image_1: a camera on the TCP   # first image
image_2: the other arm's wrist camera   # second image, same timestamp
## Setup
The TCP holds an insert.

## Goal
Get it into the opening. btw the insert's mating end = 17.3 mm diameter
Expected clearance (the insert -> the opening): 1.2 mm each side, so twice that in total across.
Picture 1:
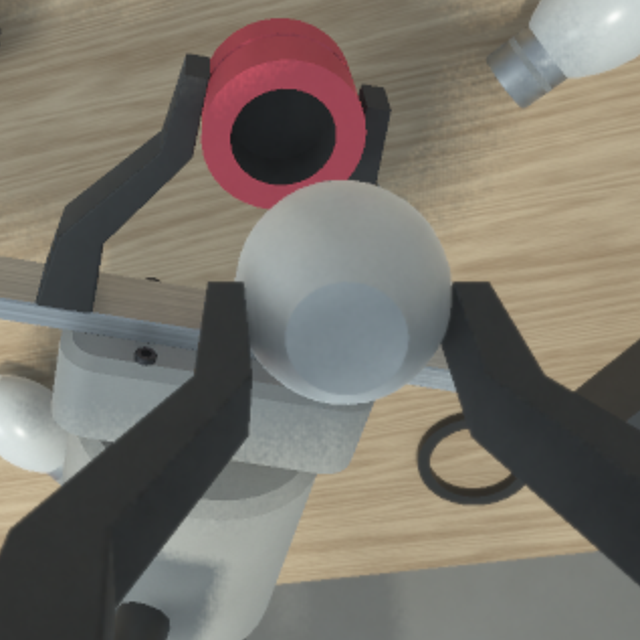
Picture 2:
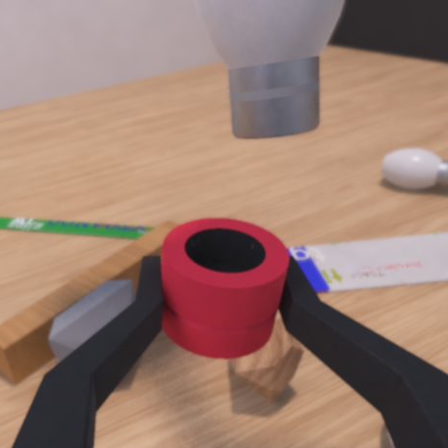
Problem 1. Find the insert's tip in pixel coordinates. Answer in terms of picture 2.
(275, 131)
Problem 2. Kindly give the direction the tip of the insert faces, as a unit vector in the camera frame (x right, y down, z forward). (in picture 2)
[0.14, 0.92, 0.36]
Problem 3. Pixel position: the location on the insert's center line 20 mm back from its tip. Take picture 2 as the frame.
(271, 24)
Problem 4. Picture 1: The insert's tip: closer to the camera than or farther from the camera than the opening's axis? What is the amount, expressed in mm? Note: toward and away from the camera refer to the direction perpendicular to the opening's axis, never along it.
farther, 3.7 mm
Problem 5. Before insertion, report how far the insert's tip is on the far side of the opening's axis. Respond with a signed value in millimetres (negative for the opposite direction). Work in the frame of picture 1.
3.7
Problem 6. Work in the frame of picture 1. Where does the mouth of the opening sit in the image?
(283, 138)
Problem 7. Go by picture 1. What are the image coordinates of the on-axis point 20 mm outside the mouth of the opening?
(290, 189)
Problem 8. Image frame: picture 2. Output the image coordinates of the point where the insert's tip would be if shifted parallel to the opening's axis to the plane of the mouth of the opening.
(253, 251)
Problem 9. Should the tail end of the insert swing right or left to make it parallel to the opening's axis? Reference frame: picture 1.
right
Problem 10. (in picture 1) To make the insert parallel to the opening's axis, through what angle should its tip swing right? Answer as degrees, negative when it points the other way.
-2
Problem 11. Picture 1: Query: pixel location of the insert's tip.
(334, 231)
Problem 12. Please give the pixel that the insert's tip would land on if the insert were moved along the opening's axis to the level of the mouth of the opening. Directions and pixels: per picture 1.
(317, 149)
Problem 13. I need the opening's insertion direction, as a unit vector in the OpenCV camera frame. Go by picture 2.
[0.00, 0.81, 0.58]
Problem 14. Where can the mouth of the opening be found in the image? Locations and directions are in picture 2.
(224, 249)
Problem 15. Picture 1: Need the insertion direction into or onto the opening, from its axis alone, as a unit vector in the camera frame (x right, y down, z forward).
[0.04, -0.55, 0.83]
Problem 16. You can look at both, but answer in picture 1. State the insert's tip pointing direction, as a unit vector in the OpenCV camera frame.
[0.14, -0.31, 0.94]
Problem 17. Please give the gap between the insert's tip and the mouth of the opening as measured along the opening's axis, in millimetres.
29.8 mm
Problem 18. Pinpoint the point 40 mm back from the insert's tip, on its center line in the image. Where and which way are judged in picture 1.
(343, 314)
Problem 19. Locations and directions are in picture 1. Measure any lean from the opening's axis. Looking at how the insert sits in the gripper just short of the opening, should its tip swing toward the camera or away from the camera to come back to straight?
Its tip should swing 16° toward the camera.
